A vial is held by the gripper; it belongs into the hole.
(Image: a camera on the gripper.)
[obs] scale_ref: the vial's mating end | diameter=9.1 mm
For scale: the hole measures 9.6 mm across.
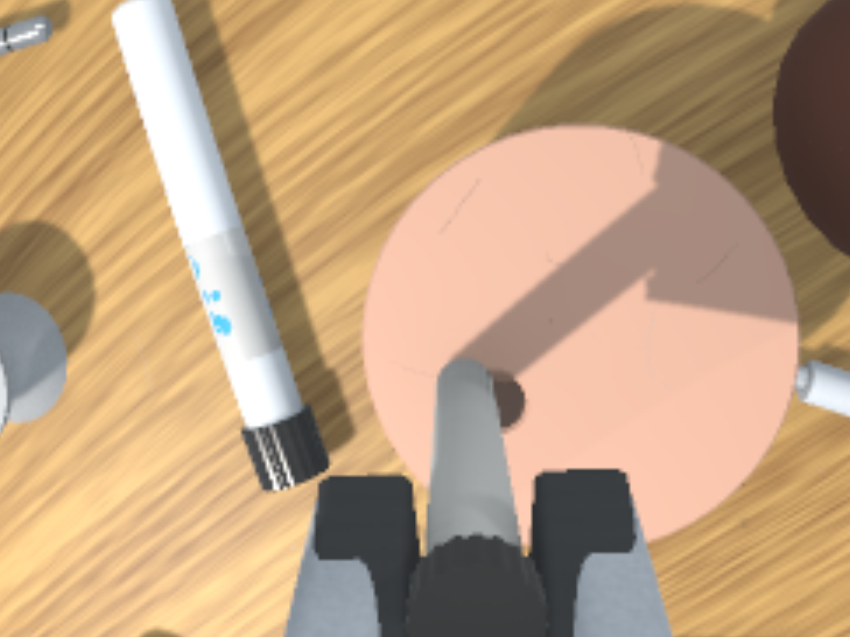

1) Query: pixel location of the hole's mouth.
[496, 402]
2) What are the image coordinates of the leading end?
[464, 384]
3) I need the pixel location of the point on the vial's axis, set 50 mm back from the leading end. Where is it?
[470, 497]
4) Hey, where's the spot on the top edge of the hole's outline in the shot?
[496, 373]
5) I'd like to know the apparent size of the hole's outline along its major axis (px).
59 px
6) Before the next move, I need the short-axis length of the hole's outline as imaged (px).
56 px
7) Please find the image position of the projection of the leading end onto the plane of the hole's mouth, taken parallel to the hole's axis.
[464, 383]
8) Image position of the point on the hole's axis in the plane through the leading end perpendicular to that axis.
[495, 403]
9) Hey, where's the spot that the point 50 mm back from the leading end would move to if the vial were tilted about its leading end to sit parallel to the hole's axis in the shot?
[424, 491]
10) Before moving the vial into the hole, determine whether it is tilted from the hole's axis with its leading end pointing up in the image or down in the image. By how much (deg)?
up, 1°
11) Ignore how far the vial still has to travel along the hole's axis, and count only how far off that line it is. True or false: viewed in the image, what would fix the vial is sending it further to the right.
True
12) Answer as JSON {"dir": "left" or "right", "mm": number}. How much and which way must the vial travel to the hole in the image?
{"dir": "right", "mm": 5.1}
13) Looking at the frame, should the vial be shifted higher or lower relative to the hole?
Lower
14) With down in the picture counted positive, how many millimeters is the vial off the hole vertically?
-3.0 mm
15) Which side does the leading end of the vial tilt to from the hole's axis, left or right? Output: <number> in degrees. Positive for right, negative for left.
-6
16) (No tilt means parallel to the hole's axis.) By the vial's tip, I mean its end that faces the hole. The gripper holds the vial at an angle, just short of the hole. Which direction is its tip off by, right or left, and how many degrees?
Left, 6 degrees
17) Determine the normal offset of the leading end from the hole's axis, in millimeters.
5.9 mm
